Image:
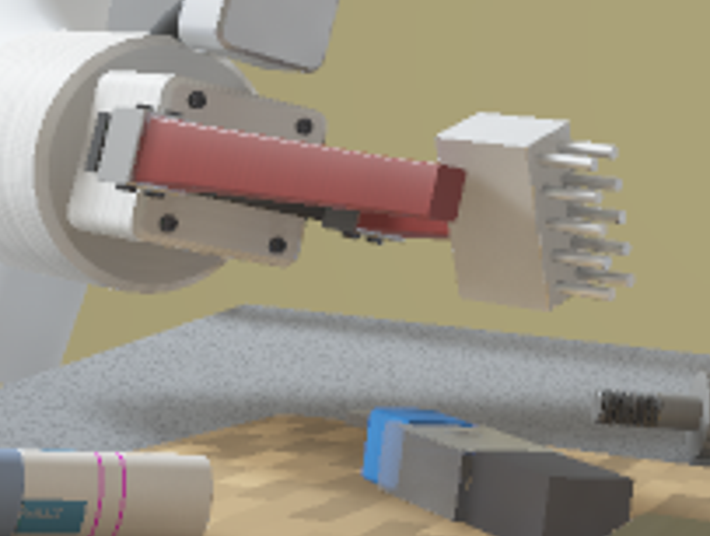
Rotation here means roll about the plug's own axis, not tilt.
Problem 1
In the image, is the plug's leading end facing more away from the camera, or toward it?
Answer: Toward
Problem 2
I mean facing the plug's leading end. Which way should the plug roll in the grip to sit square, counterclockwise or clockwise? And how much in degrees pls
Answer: 31° clockwise
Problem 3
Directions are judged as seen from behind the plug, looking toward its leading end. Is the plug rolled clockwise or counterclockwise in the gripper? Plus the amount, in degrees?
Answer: 31° clockwise
